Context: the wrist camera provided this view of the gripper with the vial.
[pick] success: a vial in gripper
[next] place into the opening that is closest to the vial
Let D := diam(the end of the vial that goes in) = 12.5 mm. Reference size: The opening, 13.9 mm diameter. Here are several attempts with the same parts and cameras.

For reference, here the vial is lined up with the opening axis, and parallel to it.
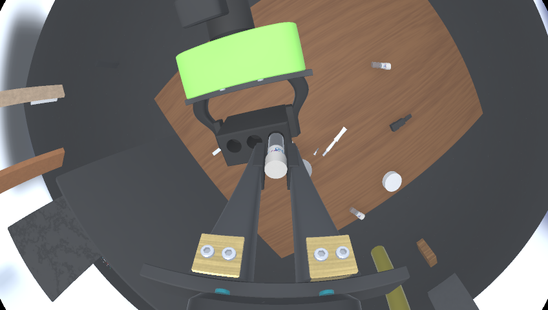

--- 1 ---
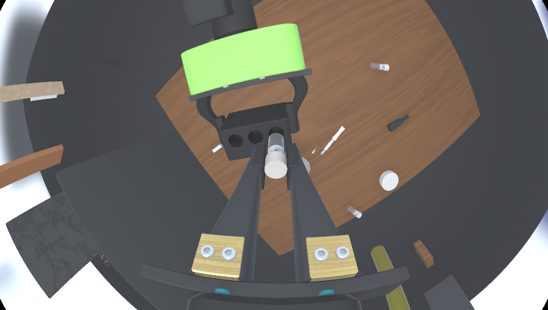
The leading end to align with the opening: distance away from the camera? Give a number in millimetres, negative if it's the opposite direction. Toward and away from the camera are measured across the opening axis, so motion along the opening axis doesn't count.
0.0

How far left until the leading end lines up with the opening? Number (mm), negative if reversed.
-0.2

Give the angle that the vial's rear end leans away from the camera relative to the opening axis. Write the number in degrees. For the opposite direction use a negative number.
0
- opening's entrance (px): [276, 133]
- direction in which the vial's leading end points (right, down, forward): [0.01, -0.54, 0.84]

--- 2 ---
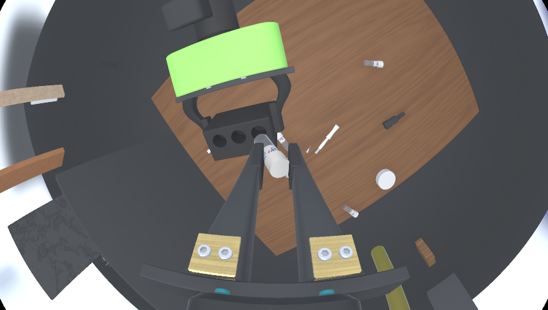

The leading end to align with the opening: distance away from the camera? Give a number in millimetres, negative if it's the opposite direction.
-0.6

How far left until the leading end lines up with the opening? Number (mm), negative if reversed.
2.8

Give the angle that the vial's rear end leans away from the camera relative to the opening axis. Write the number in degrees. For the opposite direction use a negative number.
-5
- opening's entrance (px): [258, 133]
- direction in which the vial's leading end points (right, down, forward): [-0.36, -0.50, 0.79]
